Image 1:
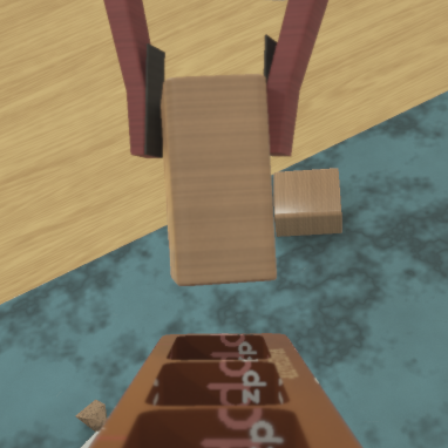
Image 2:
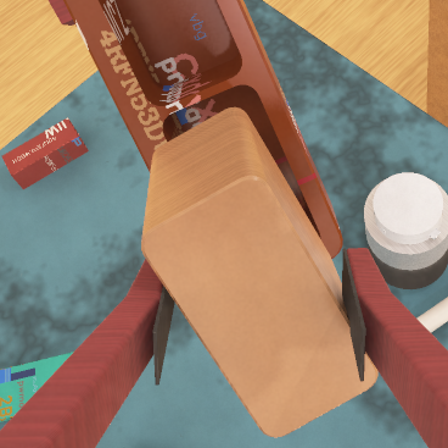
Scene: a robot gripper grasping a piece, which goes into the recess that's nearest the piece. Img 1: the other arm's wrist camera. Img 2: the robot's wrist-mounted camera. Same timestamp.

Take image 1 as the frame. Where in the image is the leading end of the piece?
(219, 279)

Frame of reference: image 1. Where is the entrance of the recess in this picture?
(219, 346)

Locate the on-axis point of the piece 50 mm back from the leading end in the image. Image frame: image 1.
(208, 109)

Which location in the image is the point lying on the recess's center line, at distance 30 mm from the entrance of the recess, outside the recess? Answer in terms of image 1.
(218, 246)

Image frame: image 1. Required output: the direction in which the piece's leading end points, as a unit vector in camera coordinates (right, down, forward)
[0.06, 1.00, 0.08]

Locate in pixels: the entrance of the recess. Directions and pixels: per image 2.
(243, 184)

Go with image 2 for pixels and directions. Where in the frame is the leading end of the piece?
(244, 212)

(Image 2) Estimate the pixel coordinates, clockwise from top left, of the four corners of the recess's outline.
(156, 119), (251, 79), (325, 246), (236, 283)

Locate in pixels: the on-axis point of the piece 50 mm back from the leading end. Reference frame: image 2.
(262, 303)

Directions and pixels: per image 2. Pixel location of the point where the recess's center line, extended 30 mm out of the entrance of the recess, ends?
(246, 228)

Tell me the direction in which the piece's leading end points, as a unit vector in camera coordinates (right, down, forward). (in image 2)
[-0.12, -0.25, 0.96]

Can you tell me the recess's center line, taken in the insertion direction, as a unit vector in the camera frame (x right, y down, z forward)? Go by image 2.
[-0.07, -0.27, 0.96]

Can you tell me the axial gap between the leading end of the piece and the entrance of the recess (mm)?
20.1 mm

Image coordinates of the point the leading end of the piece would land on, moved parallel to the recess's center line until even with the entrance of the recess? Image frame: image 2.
(243, 184)

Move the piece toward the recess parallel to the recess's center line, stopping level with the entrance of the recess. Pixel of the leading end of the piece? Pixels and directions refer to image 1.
(219, 346)

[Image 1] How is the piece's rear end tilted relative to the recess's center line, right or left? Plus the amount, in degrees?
Left, 3°

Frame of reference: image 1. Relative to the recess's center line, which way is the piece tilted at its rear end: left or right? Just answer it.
Left

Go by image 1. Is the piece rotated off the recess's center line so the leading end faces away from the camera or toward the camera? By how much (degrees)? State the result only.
0°

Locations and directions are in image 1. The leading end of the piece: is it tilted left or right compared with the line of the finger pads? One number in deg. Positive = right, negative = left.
5

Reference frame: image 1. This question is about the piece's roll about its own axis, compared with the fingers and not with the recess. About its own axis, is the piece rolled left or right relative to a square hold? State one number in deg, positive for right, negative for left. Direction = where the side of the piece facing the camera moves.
29

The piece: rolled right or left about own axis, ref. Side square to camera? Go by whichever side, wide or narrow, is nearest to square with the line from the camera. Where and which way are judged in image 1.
Right

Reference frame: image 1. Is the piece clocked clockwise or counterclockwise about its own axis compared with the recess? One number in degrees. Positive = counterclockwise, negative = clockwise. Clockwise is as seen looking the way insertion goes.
6

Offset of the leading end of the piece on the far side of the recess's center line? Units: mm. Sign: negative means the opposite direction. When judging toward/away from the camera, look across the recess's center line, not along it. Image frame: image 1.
-0.2

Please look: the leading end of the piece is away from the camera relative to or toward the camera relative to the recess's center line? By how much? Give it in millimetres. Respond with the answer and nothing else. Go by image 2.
Toward, 0.1 mm
